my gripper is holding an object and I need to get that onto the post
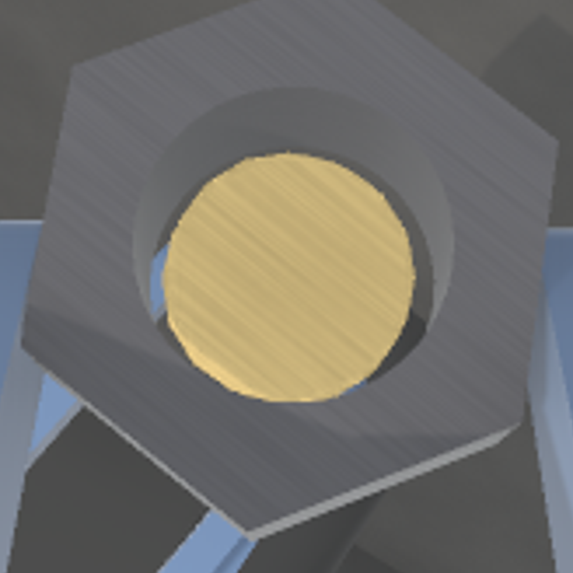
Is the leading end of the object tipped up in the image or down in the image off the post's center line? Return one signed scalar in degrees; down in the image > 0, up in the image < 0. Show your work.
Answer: Leading end at (292, 284)
10 mm back along its center line: (293, 260)
If it were straight, that would be at (295, 276)
The difference has a component of 15.8 px up in the image
At about 14.81 px/mm, that's 15.8 / 14.81 = 1.1 mm
Its tail end leans asin(1.1 / 10) = 6° that way, so its leading end points down in the image
Answer: 6

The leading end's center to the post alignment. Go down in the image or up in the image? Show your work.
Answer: Leading end at (292, 284), post at (290, 276)
Gap along the axis ≈ 9.7 mm
Pushed straight on, it lands at (290, 291)
Its miss has a component of 14.9 px down in the image
Scale that way ≈ 12.93 px/mm
Offset = 14.9 / 12.93 = 1.2 mm
Answer: Up

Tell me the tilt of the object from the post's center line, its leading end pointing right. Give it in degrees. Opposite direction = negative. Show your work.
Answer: Leading end at (292, 284)
10 mm back along its center line: (293, 260)
If it were straight, that would be at (295, 276)
The difference has a component of 2.3 px left
At about 14.83 px/mm, that's 2.3 / 14.83 = 0.2 mm
Its tail end leans asin(0.2 / 10) = 1° that way, so its leading end points right
Answer: 1

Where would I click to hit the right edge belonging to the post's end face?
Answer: (406, 277)

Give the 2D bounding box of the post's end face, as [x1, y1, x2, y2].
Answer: [172, 161, 406, 394]

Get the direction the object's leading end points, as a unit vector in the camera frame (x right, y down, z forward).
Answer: [-0.05, 0.23, 0.97]
